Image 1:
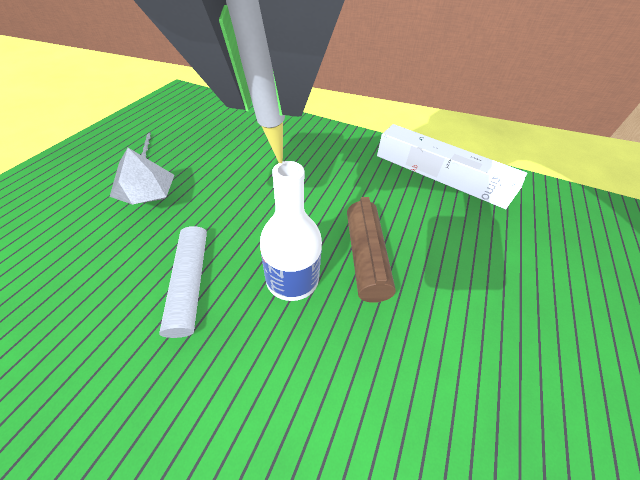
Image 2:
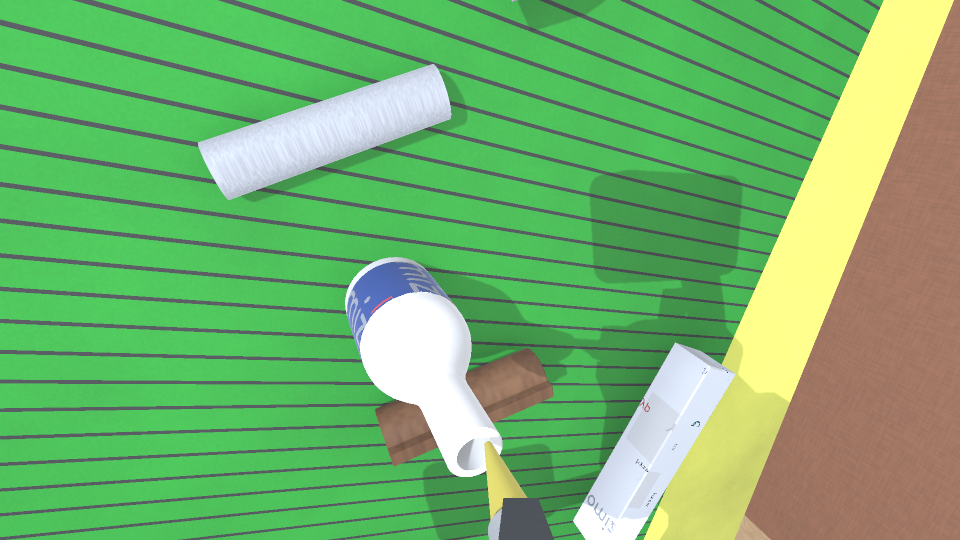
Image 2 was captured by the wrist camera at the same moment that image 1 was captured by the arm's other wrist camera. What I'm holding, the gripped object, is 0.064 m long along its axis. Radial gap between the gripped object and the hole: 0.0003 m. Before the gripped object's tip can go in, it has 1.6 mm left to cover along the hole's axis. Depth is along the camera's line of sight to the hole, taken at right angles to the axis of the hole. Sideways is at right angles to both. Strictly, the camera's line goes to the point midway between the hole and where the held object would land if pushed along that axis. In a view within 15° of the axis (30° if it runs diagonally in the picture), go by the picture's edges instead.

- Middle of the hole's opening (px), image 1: (288, 169)
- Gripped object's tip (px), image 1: (280, 162)
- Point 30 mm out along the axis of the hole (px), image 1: (285, 82)
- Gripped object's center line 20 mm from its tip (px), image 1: (270, 114)
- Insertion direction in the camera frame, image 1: [-0.03, 0.65, 0.76]
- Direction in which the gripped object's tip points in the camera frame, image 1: [0.06, 0.52, 0.85]
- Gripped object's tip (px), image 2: (487, 444)
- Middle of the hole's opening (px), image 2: (475, 454)
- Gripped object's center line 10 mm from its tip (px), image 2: (501, 483)
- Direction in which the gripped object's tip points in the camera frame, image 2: [-0.21, -0.32, 0.93]
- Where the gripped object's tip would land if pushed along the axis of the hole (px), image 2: (484, 438)
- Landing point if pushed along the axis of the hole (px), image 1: (280, 165)
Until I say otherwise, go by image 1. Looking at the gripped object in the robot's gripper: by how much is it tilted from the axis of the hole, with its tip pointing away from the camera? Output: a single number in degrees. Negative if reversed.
9
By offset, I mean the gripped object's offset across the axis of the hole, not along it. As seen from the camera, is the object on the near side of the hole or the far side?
far
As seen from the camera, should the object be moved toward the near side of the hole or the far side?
near
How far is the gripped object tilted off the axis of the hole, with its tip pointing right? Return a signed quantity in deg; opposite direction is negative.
6
